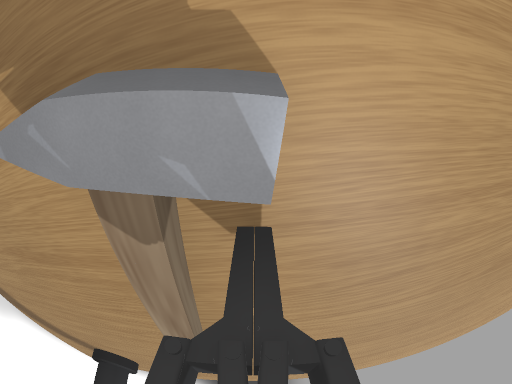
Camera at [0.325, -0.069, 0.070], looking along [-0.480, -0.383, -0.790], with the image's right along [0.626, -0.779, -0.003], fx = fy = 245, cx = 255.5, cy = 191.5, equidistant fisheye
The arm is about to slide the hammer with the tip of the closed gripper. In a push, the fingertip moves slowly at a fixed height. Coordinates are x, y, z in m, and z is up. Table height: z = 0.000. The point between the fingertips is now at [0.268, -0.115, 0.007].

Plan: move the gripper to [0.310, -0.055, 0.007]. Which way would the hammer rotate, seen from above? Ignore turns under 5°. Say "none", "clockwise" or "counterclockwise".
counterclockwise

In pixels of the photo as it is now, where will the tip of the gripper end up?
[175, 46]

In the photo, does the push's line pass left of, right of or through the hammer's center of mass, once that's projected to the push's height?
Right of it

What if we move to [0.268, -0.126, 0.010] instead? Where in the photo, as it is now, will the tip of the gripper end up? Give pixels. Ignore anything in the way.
[275, 257]

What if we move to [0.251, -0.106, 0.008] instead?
[214, 253]

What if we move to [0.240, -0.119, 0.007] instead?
[224, 274]

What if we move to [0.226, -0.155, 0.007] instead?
[264, 305]

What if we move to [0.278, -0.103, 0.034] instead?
[244, 278]
